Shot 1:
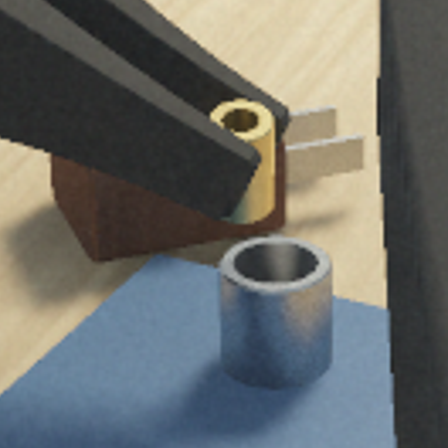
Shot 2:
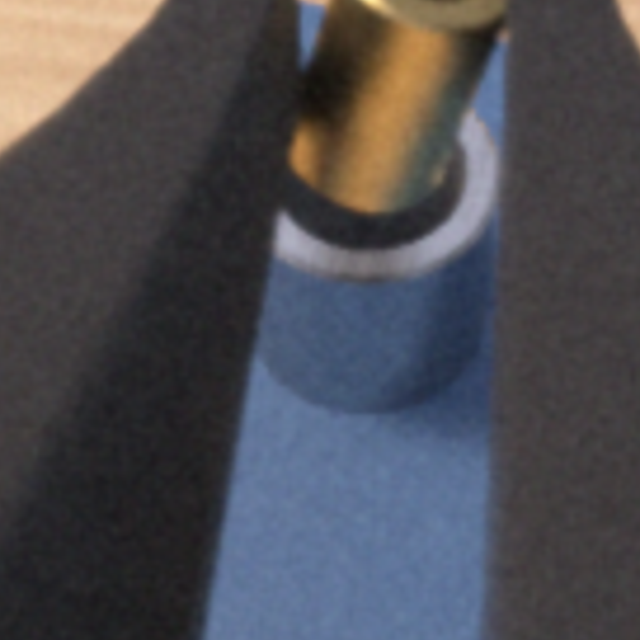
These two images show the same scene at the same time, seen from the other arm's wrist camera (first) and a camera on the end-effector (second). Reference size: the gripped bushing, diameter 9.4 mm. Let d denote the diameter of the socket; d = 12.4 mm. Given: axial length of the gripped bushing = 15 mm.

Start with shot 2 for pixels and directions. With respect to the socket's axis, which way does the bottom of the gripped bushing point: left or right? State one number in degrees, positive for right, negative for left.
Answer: -13
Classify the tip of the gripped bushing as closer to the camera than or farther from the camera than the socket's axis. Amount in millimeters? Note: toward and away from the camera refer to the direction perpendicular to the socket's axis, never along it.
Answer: closer, 5.0 mm
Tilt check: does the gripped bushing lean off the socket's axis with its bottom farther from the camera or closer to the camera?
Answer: closer
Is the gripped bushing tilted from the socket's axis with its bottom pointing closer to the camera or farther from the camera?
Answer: closer
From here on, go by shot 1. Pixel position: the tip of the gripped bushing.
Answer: (241, 201)
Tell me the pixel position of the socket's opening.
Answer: (275, 262)
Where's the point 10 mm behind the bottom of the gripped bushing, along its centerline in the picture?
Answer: (240, 147)
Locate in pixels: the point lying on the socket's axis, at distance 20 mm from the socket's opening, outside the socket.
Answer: (274, 137)
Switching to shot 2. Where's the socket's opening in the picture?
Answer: (369, 168)
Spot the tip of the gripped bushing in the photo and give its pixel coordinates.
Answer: (366, 145)
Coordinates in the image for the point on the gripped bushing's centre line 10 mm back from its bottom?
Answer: (410, 28)
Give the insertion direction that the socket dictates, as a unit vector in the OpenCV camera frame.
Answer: [-0.07, 0.66, 0.75]
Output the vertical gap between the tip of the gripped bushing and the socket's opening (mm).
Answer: 9.2 mm
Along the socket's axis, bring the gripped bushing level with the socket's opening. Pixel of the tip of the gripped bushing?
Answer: (364, 235)
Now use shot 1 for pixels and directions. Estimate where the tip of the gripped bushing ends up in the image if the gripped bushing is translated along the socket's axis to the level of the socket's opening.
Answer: (242, 258)
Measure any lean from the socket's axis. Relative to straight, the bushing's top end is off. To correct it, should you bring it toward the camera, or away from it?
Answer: away
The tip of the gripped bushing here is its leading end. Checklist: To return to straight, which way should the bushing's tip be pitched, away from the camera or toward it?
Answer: The tip should be pitched 14° toward the camera.
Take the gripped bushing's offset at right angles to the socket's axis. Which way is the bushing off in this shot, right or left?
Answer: It's off to the left.
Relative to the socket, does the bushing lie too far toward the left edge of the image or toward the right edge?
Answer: It lies too far toward the left edge.
